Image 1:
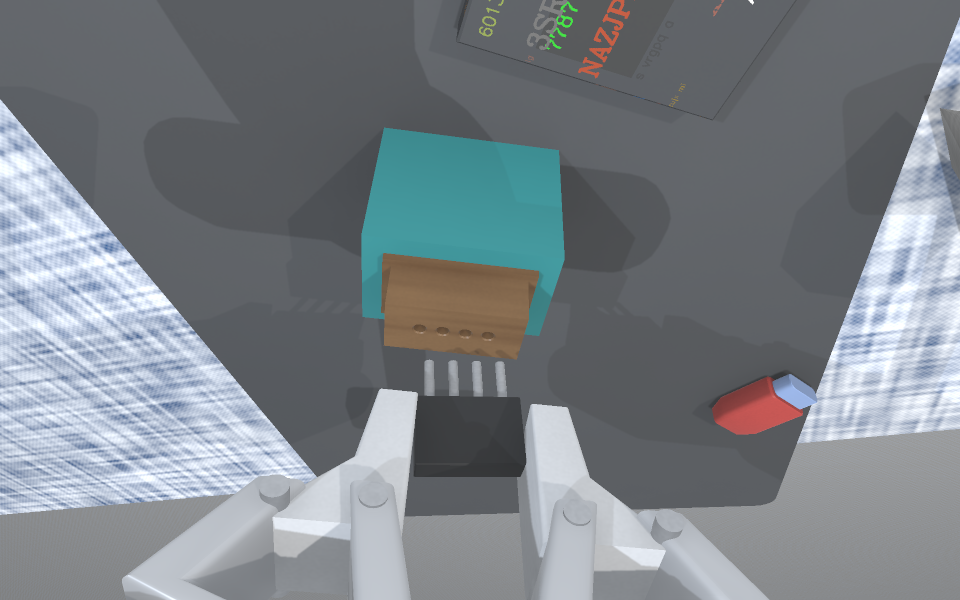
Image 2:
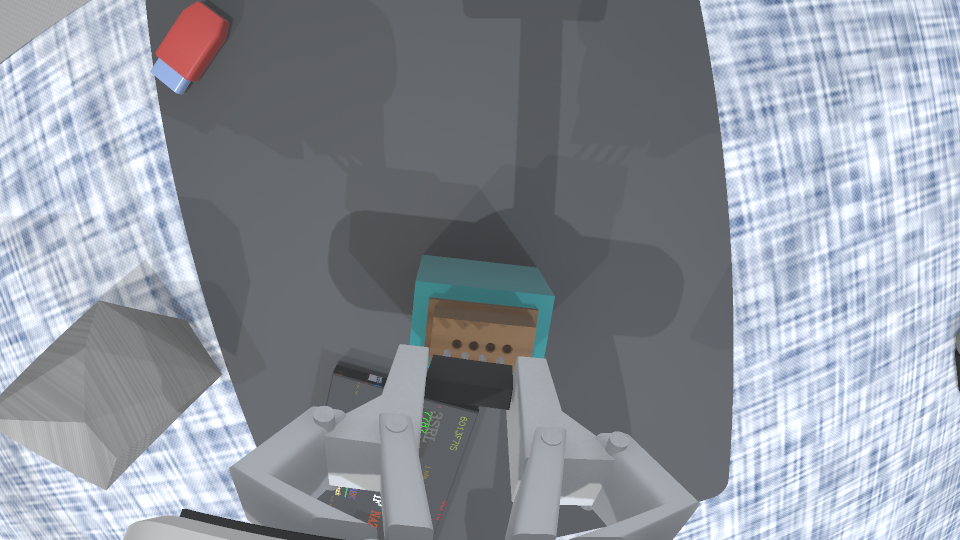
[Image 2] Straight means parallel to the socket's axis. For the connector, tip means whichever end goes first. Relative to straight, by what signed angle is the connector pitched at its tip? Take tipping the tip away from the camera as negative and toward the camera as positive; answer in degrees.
-2°
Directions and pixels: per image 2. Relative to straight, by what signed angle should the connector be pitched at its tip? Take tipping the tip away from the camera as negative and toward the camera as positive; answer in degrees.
+2°
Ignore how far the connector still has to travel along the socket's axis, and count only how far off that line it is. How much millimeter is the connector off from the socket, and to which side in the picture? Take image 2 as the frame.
2.8 mm to the left
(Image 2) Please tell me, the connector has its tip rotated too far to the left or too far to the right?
Too far to the right.
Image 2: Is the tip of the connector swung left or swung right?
It's swung right.
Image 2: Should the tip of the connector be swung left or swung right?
It should be swung left.
